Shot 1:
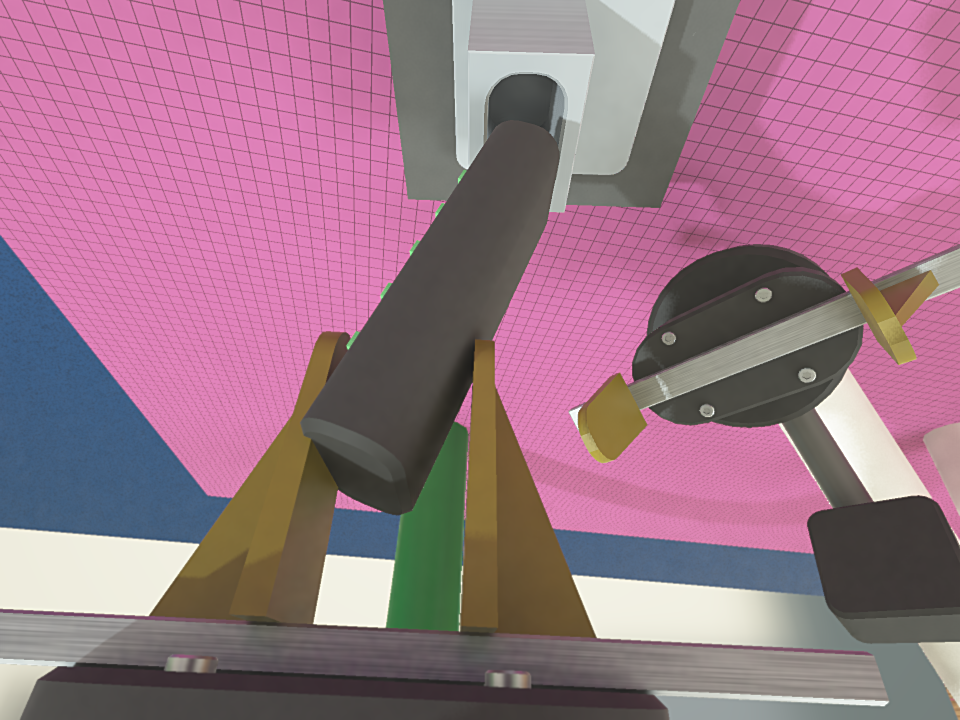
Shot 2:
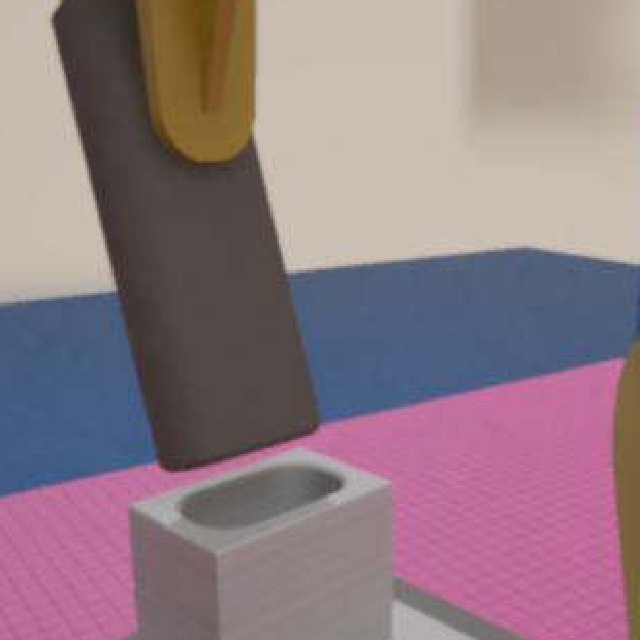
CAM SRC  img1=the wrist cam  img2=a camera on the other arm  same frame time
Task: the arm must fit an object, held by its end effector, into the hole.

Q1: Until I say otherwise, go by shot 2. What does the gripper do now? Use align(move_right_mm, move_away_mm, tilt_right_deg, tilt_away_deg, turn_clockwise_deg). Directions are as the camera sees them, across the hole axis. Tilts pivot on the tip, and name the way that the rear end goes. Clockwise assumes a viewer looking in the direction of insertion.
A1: align(3.3, 2.4, 11, -16, -1)
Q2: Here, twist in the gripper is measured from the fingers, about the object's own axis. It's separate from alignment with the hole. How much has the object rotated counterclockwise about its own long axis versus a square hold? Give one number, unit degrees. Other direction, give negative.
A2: 0
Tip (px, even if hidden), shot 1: [521, 181]
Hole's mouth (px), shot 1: [522, 143]
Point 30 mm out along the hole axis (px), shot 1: [524, 224]
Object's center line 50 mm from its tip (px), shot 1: [440, 328]
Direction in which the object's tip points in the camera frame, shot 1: [0.37, -0.77, 0.52]
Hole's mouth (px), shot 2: [264, 492]
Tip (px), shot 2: [245, 451]
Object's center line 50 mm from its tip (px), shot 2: [181, 187]
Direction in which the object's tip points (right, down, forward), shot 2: [0.23, 0.97, 0.03]
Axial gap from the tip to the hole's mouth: 9 mm
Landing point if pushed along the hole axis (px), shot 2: [247, 498]
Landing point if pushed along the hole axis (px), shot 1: [521, 158]
